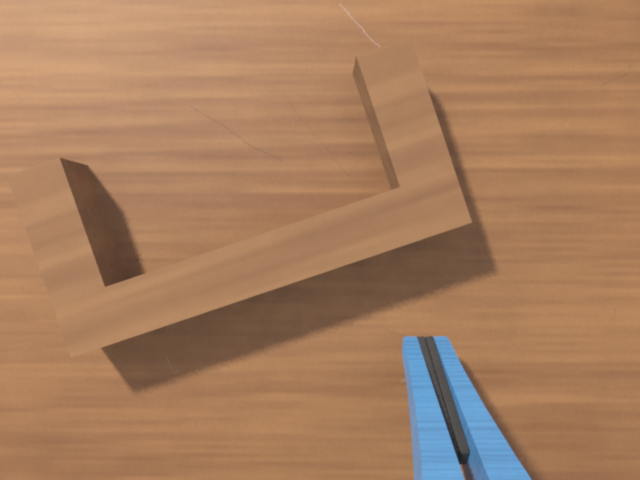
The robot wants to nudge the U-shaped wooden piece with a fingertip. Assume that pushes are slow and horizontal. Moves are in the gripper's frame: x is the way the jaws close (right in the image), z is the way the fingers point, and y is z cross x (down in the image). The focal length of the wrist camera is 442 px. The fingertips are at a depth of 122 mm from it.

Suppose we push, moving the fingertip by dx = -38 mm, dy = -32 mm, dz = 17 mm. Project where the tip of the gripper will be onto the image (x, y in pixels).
(282, 209)

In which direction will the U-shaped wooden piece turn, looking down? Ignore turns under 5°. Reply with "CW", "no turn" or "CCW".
CCW
